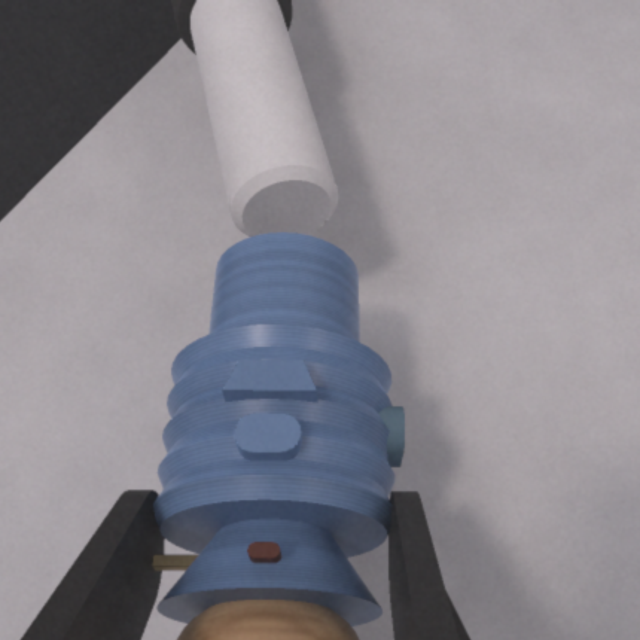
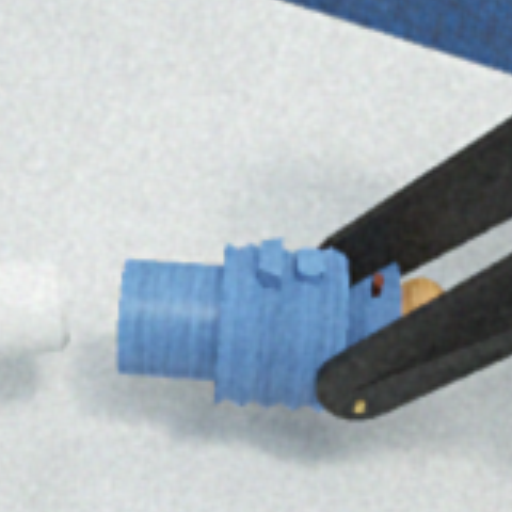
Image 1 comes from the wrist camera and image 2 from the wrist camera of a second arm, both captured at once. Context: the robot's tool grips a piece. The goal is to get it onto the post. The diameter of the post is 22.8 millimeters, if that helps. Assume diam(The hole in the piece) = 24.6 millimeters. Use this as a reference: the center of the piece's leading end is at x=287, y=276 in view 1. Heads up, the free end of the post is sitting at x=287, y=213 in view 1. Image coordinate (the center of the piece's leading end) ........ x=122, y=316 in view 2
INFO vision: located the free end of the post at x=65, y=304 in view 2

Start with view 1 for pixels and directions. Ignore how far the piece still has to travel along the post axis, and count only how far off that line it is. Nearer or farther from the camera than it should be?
farther
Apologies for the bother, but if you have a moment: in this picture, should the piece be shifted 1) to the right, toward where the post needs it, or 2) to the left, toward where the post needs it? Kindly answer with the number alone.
1
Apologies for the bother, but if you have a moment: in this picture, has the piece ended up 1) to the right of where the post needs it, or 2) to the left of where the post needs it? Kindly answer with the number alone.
2
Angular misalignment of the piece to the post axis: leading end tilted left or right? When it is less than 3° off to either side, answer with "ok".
Right
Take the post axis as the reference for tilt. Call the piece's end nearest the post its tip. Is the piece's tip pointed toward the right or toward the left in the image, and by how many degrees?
Toward the right, 14°
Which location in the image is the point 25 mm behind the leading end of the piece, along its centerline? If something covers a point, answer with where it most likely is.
x=282, y=387
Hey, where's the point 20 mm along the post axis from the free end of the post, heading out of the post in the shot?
x=307, y=290
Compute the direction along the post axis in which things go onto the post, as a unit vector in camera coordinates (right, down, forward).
[-0.24, -0.84, 0.48]
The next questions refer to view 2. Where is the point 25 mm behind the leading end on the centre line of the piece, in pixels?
x=224, y=323
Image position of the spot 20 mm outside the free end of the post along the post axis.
x=146, y=296
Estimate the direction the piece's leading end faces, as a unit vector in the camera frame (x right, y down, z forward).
[-1.00, -0.07, 0.03]
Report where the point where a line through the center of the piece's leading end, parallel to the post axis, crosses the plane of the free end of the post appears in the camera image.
x=67, y=322
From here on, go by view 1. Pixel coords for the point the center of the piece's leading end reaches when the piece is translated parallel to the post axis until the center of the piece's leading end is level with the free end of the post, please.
x=274, y=225
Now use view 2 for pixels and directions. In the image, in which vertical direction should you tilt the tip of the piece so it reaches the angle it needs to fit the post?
Down
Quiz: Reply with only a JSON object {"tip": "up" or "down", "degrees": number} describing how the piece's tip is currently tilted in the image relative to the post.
{"tip": "up", "degrees": 10}
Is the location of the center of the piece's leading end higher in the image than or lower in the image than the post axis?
Lower
